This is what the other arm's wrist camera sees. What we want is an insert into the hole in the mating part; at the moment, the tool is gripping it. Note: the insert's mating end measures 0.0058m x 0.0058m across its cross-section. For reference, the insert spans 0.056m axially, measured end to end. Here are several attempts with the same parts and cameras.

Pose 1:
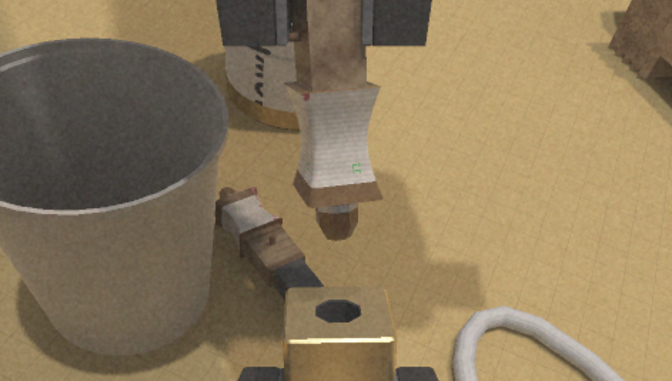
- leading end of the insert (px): (338, 236)
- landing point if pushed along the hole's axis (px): (337, 304)

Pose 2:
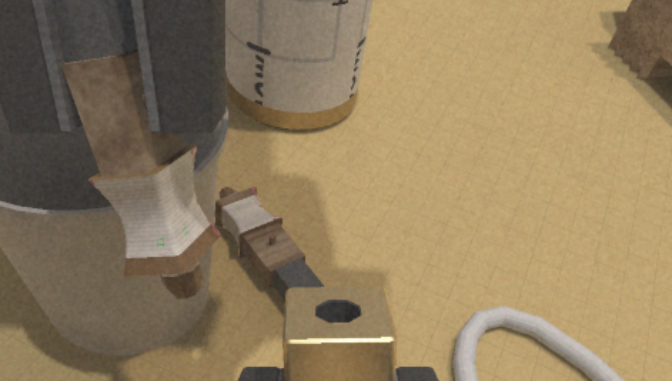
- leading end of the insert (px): (187, 292)
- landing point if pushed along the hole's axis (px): (188, 301)

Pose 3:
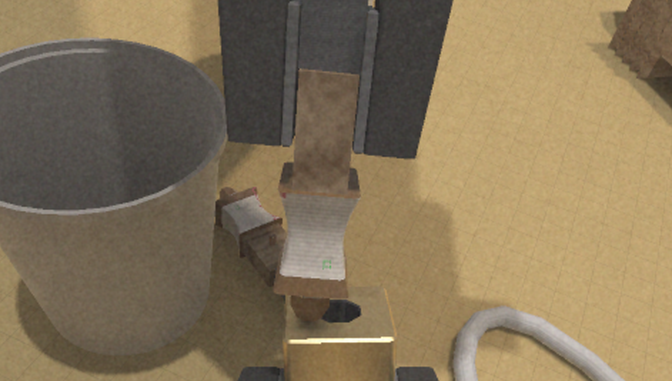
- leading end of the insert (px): (308, 315)
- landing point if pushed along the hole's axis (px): (308, 316)

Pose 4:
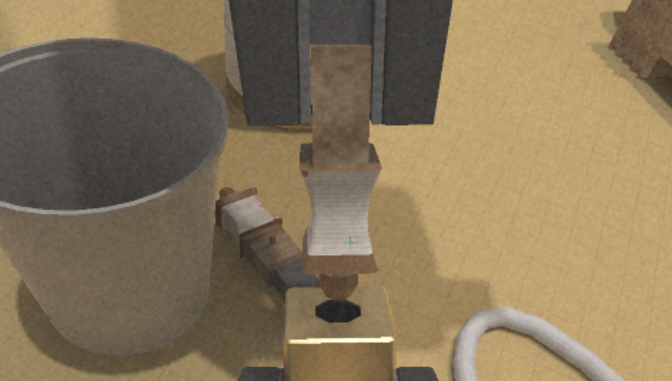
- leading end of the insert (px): (338, 294)
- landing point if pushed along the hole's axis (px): (338, 310)

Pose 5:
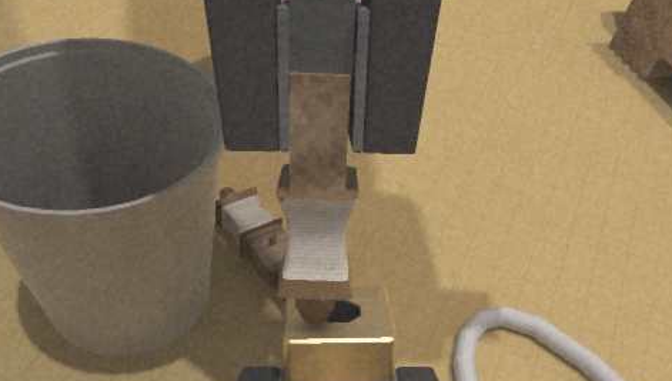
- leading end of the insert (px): (314, 316)
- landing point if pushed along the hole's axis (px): (314, 317)

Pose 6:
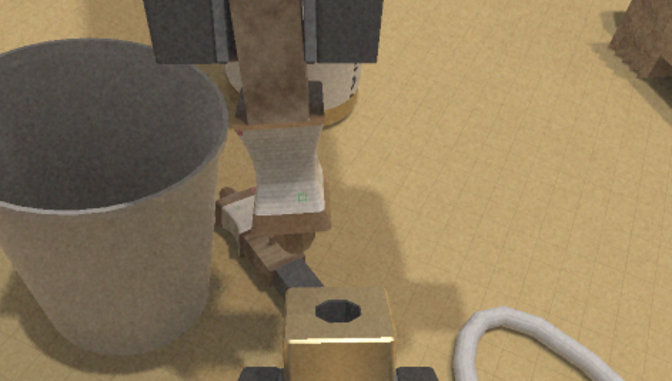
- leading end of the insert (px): (296, 246)
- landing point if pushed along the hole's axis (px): (298, 312)

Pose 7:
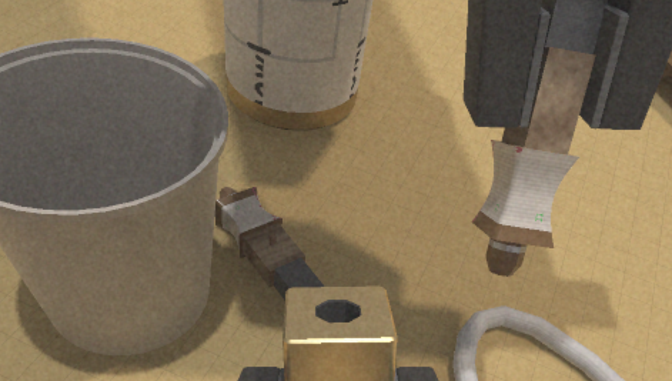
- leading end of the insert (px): (500, 272)
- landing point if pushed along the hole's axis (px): (499, 275)

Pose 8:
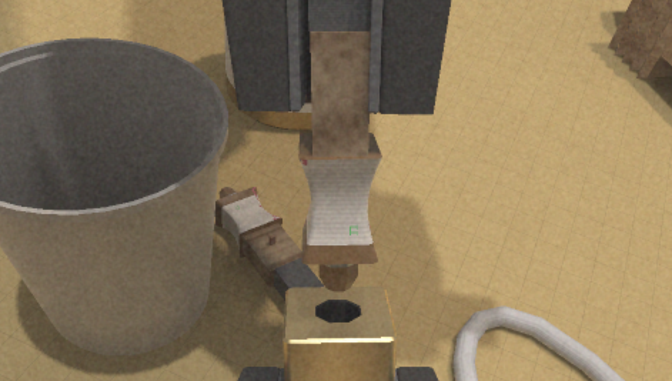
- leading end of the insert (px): (338, 285)
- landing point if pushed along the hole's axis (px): (337, 311)
